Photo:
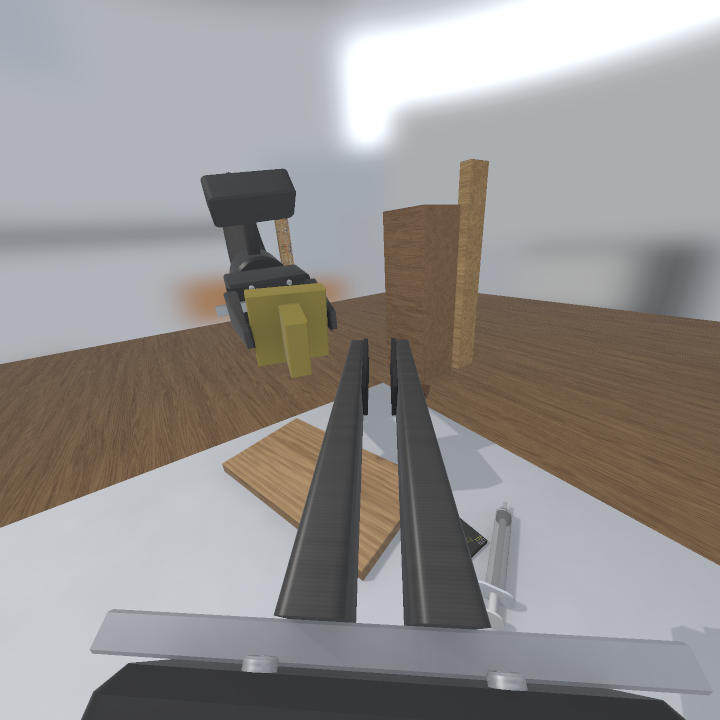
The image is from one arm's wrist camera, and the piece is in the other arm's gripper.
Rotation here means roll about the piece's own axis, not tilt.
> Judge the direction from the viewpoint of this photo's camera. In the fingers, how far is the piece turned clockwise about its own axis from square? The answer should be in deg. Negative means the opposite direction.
3
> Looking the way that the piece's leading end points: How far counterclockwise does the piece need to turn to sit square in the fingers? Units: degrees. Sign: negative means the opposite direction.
-3
